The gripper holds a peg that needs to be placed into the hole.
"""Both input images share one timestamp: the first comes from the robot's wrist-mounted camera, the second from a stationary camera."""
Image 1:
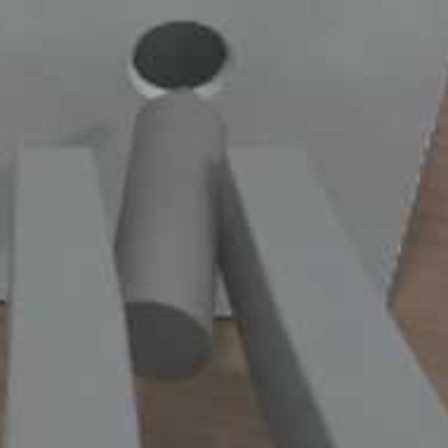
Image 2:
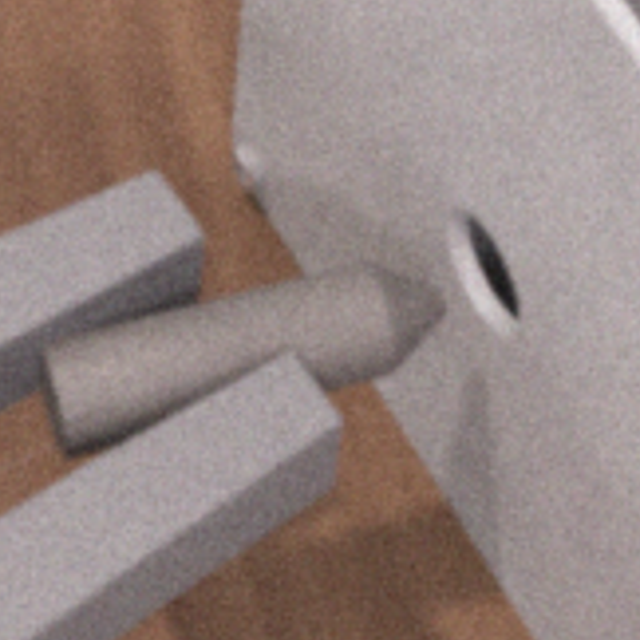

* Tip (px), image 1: [185, 95]
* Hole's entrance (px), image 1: [180, 63]
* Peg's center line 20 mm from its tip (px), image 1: [171, 203]
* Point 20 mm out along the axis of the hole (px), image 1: [198, 168]
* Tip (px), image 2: [442, 301]
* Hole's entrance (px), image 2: [483, 271]
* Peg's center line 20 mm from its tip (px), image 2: [249, 351]
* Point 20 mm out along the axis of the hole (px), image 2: [305, 352]
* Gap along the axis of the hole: 4.6 mm
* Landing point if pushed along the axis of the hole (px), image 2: [483, 282]
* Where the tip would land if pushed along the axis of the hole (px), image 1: [181, 73]

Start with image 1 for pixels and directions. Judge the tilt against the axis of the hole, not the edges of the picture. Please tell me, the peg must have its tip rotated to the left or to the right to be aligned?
To the left.

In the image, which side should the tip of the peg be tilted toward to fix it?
Left

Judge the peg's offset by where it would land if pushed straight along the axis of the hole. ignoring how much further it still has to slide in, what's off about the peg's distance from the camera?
it's too far

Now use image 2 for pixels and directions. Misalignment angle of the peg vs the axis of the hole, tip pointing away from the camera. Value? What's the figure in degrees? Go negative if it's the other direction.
-5

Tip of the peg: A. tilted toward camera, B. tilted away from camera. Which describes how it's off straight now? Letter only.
A

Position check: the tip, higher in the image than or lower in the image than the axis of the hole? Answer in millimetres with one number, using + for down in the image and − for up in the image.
1.0
